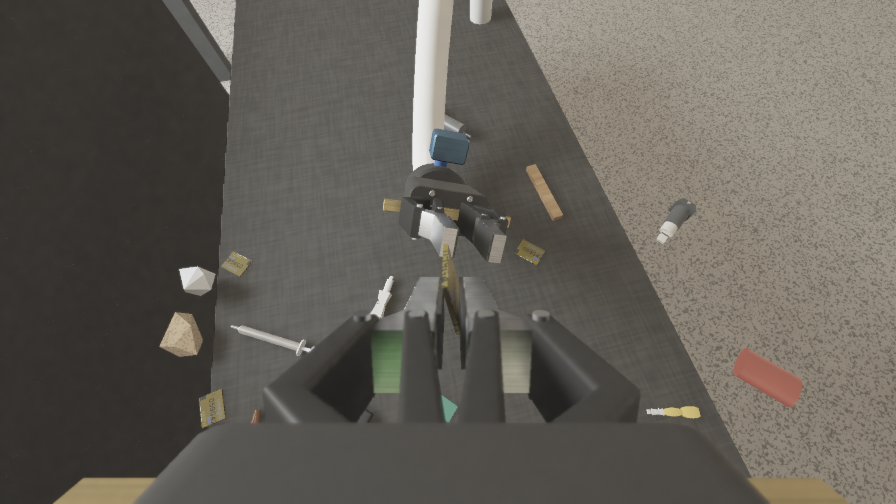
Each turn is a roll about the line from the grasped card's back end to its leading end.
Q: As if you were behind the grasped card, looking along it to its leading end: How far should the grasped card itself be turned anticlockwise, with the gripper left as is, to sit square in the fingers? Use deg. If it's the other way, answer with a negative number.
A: -13
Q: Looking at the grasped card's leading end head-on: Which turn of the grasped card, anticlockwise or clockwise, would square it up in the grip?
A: Anticlockwise
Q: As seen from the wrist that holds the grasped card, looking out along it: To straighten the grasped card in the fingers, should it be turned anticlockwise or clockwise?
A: Clockwise
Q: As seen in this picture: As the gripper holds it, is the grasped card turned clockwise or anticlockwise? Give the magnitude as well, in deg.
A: Anticlockwise, 13 degrees
